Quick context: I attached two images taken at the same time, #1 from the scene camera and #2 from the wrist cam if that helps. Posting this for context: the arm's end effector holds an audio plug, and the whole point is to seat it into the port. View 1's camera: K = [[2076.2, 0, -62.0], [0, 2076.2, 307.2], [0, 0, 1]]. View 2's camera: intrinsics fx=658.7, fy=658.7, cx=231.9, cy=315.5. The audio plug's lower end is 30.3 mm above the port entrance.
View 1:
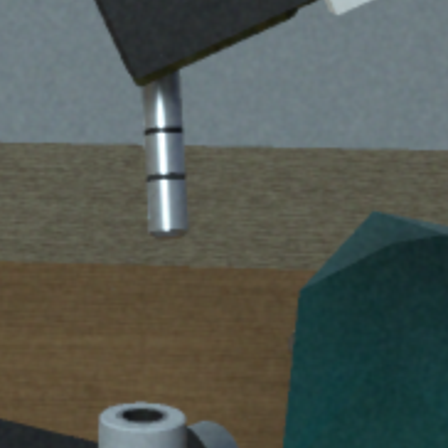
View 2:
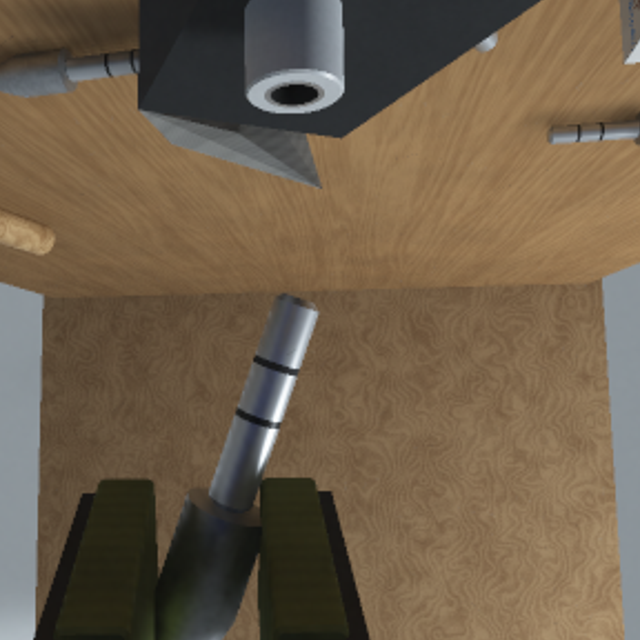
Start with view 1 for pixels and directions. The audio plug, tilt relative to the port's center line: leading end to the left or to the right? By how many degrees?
right, 3.7°

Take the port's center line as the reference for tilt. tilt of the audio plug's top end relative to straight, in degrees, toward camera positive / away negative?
-20.3°

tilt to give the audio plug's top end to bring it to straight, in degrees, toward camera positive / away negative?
+20.3°

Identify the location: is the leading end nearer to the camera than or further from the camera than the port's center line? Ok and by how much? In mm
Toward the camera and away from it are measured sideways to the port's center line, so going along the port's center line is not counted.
nearer, 0.7 mm

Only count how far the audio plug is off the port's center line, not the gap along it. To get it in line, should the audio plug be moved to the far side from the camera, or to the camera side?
To the far side from the camera, 0.7 mm.

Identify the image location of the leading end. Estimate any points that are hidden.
(169, 237)

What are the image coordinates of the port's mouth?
(142, 415)

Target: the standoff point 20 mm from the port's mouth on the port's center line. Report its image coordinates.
(143, 298)

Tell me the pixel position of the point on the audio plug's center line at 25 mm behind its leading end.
(160, 83)

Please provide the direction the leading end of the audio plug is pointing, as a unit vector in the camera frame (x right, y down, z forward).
[0.04, 1.00, -0.09]

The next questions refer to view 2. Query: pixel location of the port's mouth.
(294, 94)

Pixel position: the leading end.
(298, 298)

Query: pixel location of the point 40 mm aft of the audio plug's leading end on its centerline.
(205, 574)

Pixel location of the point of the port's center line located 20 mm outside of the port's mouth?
(296, 229)

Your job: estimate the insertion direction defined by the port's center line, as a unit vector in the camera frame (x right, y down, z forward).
[-0.01, -0.99, 0.10]

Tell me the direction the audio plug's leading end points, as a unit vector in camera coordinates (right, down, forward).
[0.32, -0.95, -0.05]

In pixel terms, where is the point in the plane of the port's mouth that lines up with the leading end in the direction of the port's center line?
(295, 82)

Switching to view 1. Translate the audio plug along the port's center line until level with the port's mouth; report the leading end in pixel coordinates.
(166, 417)

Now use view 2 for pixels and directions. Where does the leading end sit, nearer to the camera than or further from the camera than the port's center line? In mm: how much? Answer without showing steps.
nearer, 4.0 mm

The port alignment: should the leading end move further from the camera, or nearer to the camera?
further
